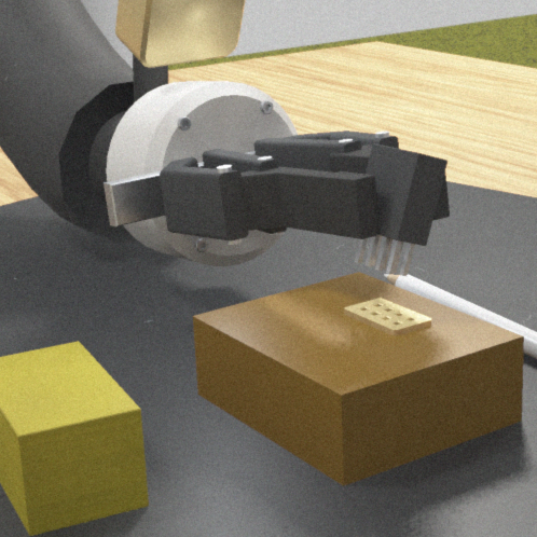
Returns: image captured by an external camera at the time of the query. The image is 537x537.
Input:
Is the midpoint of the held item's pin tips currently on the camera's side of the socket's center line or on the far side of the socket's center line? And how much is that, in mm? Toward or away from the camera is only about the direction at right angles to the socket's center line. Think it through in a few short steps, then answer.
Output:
Bottom at [380, 269], socket at [387, 313]
Gap along the axis ≈ 13.0 mm
Pushed straight in, it lands at [381, 310]
Its miss has a component of 2.9 px away from the camera
Scale that way ≈ 1.19 px/mm
Offset = 2.9 / 1.19 = 2.4 mm
=> Far side, 2.4 mm
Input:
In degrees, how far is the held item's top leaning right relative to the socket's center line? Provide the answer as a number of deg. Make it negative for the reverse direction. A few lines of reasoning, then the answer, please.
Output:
Bottom at [380, 269]
30 mm back along its center line: [405, 169]
If it were straight, that would be at [378, 169]
The difference has a component of 26.9 px right
At about 3.5 px/mm, that's 26.9 / 3.5 = 7.7 mm
Its top leans asin(7.7 / 30) = 15° that way, so its bottom points left
=> 15
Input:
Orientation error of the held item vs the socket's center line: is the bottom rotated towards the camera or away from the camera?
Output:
Towards
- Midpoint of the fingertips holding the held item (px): [403, 198]
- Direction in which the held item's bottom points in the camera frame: [-0.23, 0.97, 0.11]
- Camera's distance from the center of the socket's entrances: 37.1 cm
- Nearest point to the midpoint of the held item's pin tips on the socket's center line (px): [386, 271]
